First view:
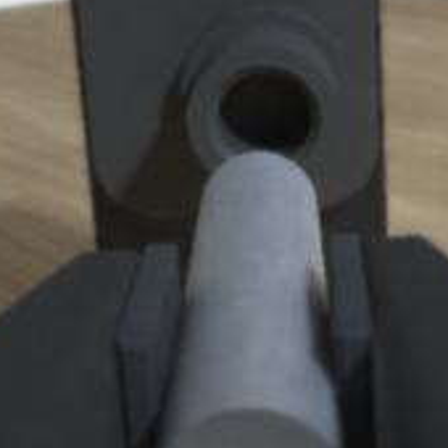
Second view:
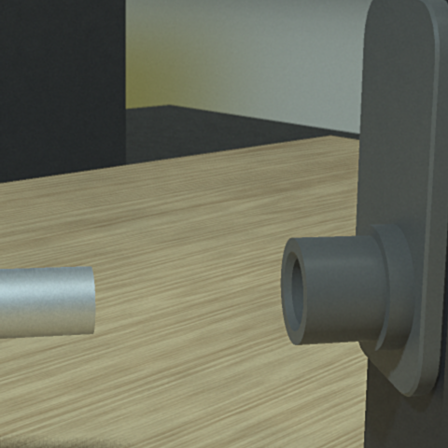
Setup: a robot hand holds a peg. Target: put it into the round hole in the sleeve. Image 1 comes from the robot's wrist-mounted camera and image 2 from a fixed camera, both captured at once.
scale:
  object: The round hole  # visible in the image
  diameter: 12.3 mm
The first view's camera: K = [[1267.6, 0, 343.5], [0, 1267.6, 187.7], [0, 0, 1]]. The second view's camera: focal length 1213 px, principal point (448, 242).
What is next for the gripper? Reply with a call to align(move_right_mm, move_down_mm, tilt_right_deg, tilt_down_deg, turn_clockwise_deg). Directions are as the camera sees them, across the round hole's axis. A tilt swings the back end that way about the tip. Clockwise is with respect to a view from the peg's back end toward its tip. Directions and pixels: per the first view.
align(0.0, 0.1, -1, 0, 0)
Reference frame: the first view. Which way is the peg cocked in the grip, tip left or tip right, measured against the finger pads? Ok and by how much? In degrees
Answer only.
Left, 0.8°
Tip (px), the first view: (259, 207)
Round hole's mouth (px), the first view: (264, 121)
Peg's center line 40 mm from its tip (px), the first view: (253, 377)
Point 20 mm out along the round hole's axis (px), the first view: (261, 164)
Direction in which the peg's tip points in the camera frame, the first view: [-0.05, -0.29, 0.96]
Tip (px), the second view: (91, 300)
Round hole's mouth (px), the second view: (293, 291)
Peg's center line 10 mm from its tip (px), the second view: (30, 302)
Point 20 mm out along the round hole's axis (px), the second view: (182, 296)
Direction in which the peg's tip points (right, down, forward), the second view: [0.93, -0.02, 0.37]
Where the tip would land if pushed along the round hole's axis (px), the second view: (293, 291)
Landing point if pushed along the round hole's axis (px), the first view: (264, 120)
